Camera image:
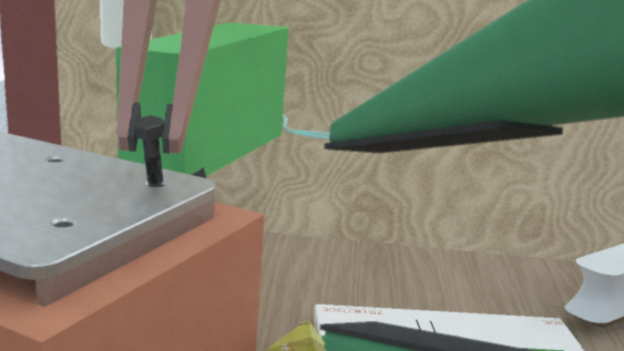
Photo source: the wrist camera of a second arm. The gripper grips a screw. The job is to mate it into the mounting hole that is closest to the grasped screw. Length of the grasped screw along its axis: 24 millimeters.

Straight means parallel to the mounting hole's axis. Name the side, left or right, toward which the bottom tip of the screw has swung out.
right

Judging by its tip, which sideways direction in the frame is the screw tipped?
Right

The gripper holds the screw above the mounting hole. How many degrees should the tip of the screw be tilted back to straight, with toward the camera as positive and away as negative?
+11.7°

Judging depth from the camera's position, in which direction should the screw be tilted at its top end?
Away from the camera's position

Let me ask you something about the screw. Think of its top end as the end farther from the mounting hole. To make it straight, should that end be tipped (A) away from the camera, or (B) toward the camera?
A
